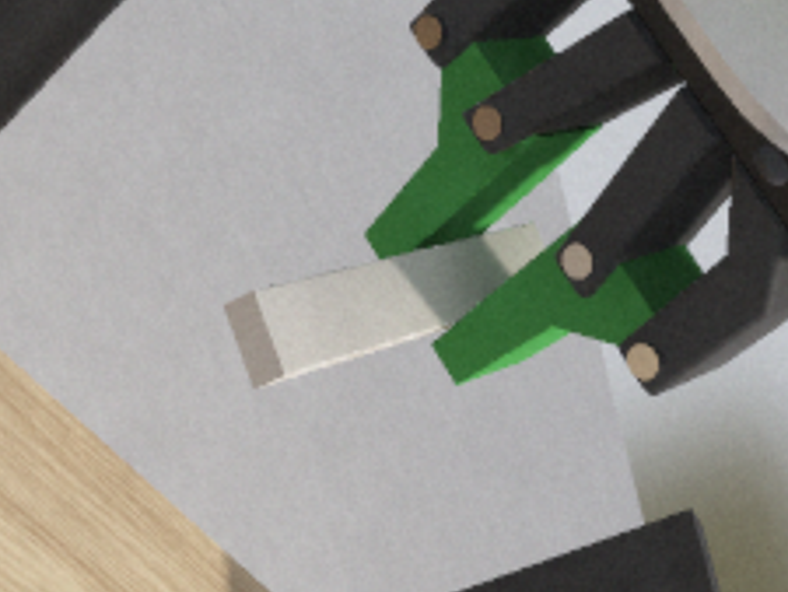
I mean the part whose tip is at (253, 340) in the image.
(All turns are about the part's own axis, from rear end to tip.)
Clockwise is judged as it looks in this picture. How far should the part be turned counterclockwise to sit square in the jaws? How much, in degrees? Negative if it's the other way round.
14
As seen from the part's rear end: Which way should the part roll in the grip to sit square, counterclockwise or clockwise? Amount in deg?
clockwise, 14 deg
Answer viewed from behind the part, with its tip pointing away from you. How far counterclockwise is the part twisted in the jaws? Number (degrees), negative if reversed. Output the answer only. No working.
14
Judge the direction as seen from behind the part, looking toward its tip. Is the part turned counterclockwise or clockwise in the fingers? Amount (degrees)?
counterclockwise, 14 deg
